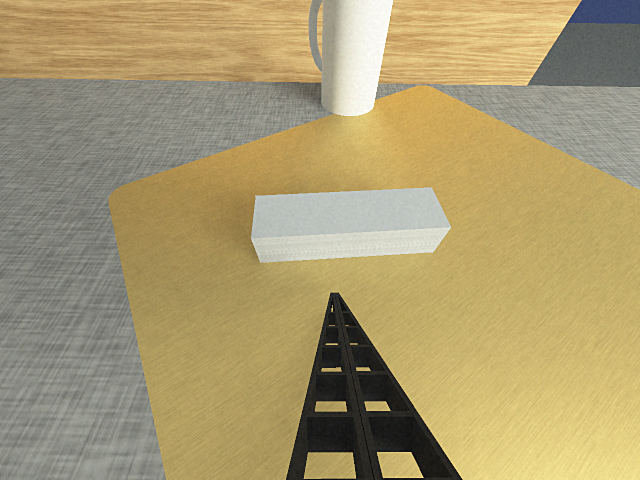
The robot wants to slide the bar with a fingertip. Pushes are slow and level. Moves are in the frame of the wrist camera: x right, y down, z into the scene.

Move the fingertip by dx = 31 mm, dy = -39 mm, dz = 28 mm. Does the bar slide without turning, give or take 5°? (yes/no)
no
